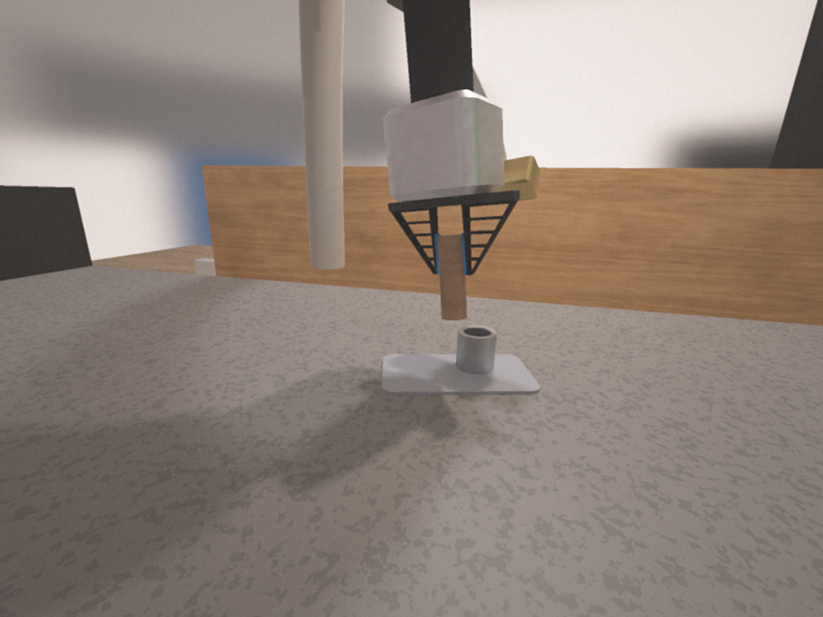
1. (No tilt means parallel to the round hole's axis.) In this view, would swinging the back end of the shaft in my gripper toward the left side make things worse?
Yes
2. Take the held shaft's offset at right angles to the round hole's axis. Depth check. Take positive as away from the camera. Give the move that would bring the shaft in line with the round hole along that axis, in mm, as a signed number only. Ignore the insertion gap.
+7.3
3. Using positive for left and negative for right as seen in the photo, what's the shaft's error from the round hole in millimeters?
+17.6 mm
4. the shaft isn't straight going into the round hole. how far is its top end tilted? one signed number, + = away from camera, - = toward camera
+4°
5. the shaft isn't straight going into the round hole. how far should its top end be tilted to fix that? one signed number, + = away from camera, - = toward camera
-4°
